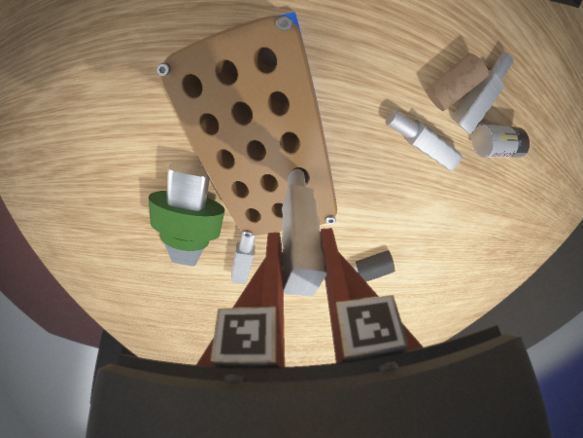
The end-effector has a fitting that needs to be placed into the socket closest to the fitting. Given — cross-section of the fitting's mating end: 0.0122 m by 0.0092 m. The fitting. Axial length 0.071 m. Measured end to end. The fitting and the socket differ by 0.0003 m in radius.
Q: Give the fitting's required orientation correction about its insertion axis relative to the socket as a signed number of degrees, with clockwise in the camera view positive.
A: -29°
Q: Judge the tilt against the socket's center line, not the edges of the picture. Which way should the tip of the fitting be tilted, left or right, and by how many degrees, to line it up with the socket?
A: Right, 2 degrees
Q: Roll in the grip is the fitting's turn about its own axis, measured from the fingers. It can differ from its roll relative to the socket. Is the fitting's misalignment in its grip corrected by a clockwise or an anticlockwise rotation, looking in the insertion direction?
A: Anticlockwise
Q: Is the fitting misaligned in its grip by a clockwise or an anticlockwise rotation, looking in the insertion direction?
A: Clockwise
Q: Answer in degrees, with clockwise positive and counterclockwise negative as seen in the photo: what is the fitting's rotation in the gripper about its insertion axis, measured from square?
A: +19°
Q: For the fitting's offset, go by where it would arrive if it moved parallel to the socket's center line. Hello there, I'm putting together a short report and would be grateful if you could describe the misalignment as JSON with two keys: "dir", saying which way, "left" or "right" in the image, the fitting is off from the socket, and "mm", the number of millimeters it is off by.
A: {"dir": "left", "mm": 2.3}
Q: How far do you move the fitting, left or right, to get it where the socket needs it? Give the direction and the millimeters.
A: 2.3 mm right
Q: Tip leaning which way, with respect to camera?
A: Away from the camera.
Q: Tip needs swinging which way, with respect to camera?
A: Toward the camera.
